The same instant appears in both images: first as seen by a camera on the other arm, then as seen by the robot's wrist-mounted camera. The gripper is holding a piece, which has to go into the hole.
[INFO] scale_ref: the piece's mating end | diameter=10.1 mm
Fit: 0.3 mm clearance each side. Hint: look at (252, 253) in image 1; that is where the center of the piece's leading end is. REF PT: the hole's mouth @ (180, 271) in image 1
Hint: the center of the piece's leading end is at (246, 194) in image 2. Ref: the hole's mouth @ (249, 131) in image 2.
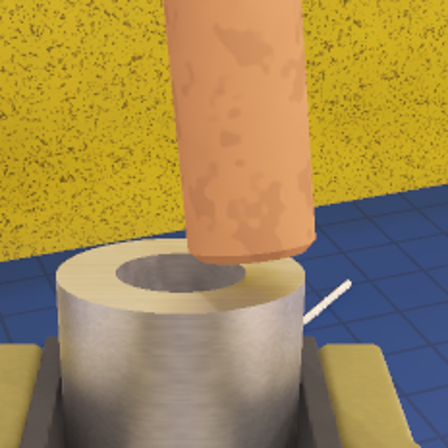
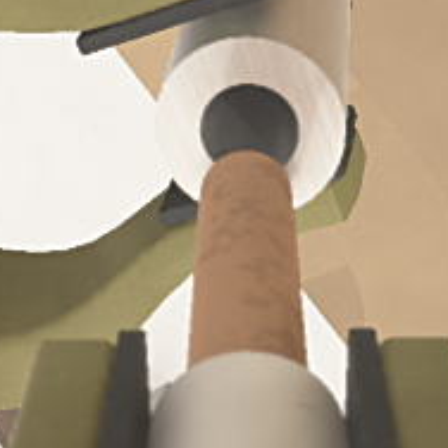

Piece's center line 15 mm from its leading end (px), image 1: (236, 51)
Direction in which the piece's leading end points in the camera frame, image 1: [0.10, 0.94, 0.34]
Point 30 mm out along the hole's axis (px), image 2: (224, 280)
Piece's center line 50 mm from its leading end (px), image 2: (247, 420)
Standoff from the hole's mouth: 0.2 cm
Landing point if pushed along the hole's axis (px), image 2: (247, 184)
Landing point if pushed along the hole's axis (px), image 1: (251, 281)

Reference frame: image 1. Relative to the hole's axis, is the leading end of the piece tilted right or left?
Right

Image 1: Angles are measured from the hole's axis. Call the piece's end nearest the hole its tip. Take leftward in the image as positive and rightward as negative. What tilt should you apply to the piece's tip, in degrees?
6°

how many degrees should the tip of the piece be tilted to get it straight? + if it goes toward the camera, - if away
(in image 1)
-7°

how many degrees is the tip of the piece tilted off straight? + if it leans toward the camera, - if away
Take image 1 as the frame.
+7°

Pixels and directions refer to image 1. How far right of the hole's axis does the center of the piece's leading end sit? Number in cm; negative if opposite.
+0.6

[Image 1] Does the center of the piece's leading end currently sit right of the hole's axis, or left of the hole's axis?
Right

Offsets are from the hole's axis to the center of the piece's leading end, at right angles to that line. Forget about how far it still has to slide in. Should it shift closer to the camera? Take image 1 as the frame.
No
